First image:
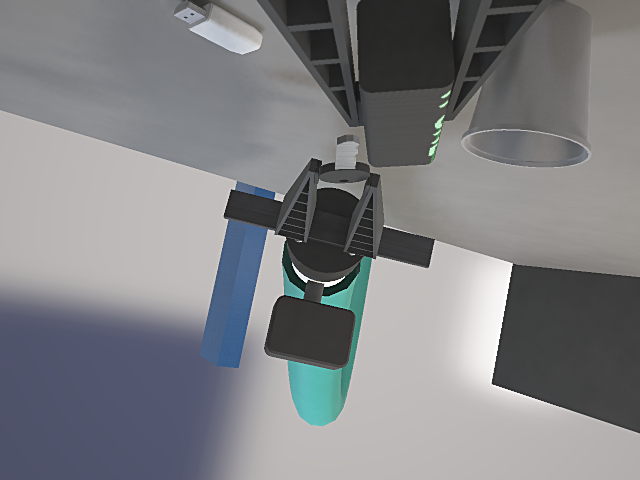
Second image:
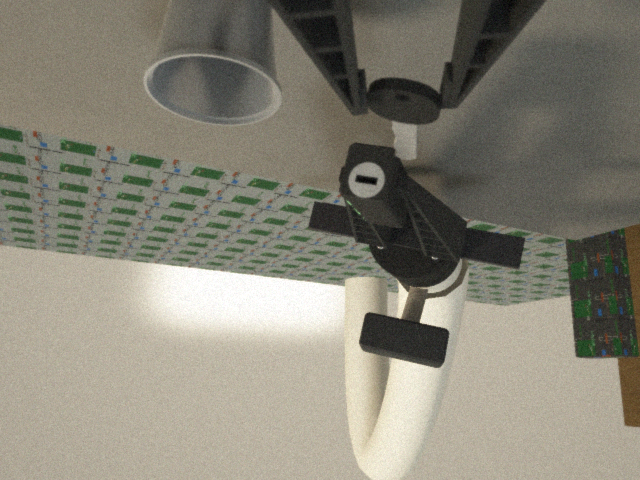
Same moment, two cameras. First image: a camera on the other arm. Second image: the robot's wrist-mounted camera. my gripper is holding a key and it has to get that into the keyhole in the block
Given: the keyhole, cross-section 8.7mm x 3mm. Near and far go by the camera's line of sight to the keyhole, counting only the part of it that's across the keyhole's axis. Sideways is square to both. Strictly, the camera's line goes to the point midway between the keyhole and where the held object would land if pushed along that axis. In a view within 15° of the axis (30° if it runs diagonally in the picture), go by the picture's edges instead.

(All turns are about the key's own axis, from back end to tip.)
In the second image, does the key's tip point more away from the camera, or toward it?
Away
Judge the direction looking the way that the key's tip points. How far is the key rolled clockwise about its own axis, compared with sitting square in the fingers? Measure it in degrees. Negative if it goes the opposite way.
15.3
